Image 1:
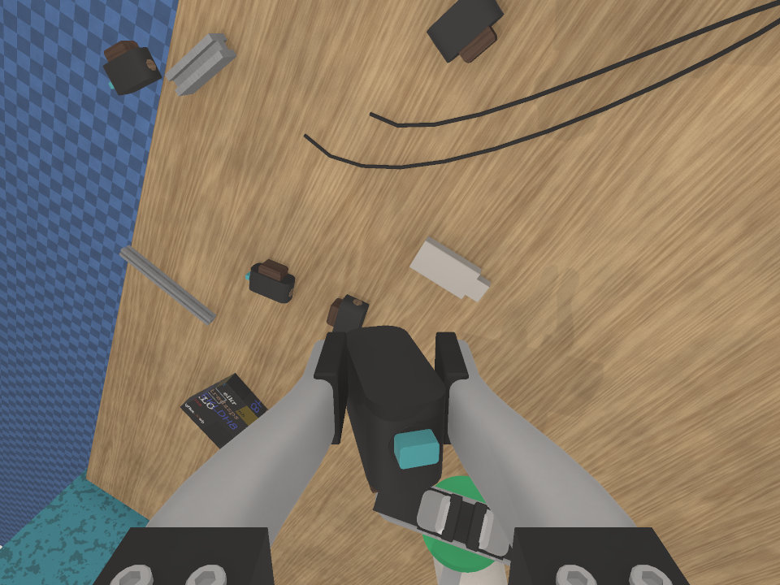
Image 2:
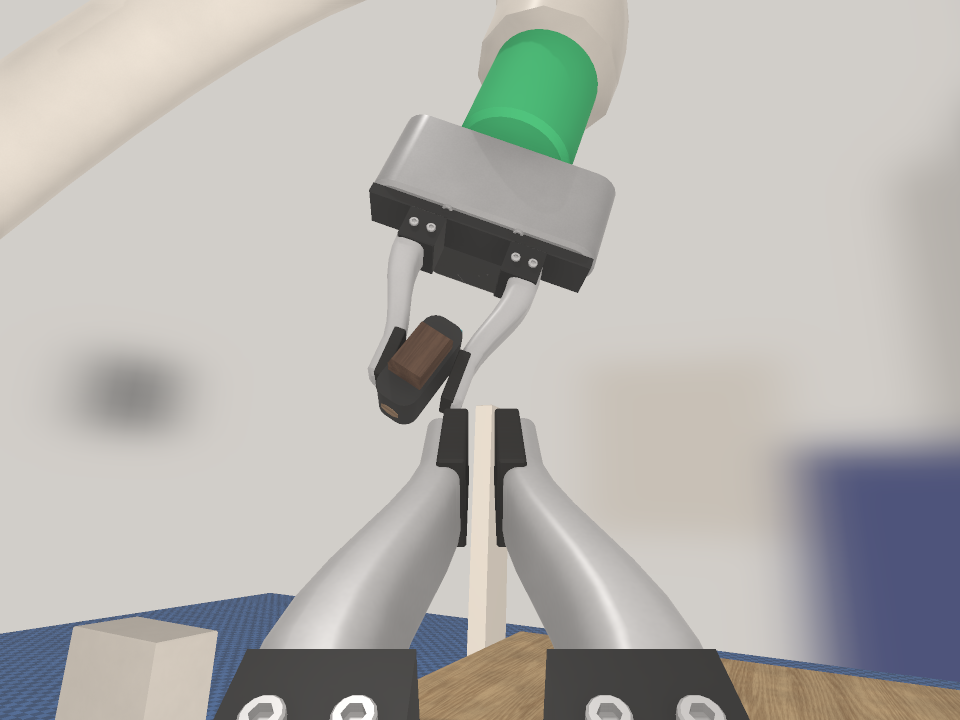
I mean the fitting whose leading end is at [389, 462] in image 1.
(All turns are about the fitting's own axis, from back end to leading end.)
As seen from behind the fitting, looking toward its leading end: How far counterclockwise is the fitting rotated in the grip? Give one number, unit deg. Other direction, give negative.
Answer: 14.3
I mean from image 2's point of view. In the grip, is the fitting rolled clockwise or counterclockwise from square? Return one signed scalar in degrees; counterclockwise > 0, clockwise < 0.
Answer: -14.3
